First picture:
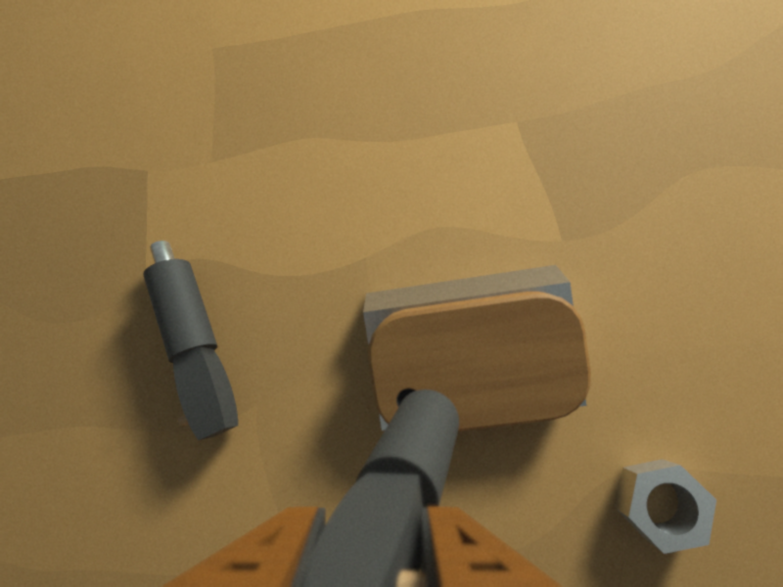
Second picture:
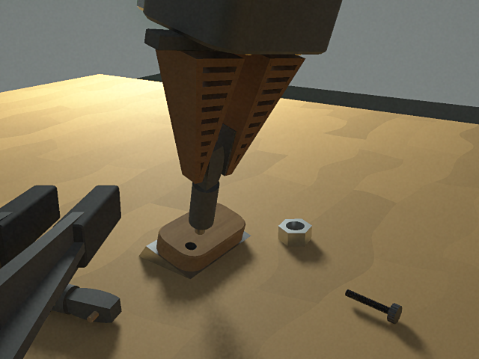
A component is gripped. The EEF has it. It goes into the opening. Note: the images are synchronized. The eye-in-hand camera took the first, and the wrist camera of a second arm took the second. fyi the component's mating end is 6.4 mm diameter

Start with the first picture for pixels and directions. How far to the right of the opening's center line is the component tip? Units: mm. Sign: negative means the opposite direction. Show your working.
Leading end at [434, 402], opening at [409, 400]
Gap along the axis ≈ 7.4 mm
Pushed straight in, it lands at [434, 394]
Its miss has a component of 25.1 px to the right
Scale that way ≈ 3.61 px/mm
Offset = 25.1 / 3.61 = 7.0 mm
Answer: +7.0
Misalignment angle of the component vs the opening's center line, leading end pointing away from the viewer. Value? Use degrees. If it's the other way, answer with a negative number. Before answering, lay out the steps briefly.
Leading end at [434, 402]
50 mm back along its center line: [380, 534]
If it were straight, that would be at [440, 509]
The difference has a component of 34.9 px away from the viewer
At about 6.49 px/mm, that's 34.9 / 6.49 = 5.4 mm
Its tail end leans asin(5.4 / 50) = 6° that way, so its leading end points toward the viewer
Answer: -6
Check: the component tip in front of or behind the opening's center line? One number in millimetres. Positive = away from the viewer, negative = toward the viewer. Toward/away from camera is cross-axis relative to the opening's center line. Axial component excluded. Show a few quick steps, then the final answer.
The first picture: leading end at [434, 402], opening at [409, 400]
The second picture: leading end at [199, 230], opening at [190, 246]
Let g be the gap along the axis, d the offset away from the first picture's camera, and s the offset to the right in the first picture
s ≈ 6.9 mm
In the first picture it looks -0.4 mm out along the axis: 0.3 g + 0.95 d - 0.09 s = -0.4
In the second picture it looks 9.7 mm out along the axis: 0.76 g - 0.47 d + 0.45 s = 9.7
Solving: g = 7.4 mm, d = -2.1 mm
Answer: -2.1
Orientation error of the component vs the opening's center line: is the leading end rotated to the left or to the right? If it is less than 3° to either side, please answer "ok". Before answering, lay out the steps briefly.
Leading end at [434, 402]
50 mm back along its center line: [380, 534]
If it were straight, that would be at [440, 509]
The difference has a component of 58.8 px to the left
At about 6.75 px/mm, that's 58.8 / 6.75 = 8.7 mm
Its tail end leans asin(8.7 / 50) = 10° that way, so its leading end points to the right
Answer: Right
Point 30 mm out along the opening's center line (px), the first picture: [402, 444]
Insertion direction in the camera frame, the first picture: [0.08, -0.06, 0.99]
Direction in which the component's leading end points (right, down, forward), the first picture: [0.26, -0.16, 0.95]
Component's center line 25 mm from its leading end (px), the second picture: [203, 202]
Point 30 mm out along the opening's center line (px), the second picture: [198, 205]
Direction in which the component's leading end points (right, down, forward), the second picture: [-0.14, 0.72, 0.68]
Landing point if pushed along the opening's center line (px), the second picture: [197, 240]
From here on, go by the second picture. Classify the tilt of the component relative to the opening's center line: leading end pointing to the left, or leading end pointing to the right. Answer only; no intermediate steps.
Right
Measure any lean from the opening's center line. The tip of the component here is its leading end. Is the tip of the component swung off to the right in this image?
Yes.
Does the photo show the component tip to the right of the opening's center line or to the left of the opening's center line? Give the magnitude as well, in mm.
Right, 3.5 mm
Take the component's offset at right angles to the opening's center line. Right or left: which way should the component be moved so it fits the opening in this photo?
left
